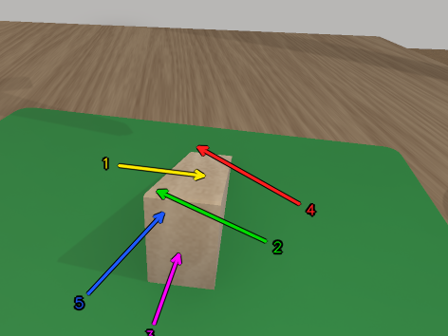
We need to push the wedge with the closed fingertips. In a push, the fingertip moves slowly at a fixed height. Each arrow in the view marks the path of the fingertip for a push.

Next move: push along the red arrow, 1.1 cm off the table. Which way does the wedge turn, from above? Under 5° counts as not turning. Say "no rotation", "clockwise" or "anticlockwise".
anticlockwise
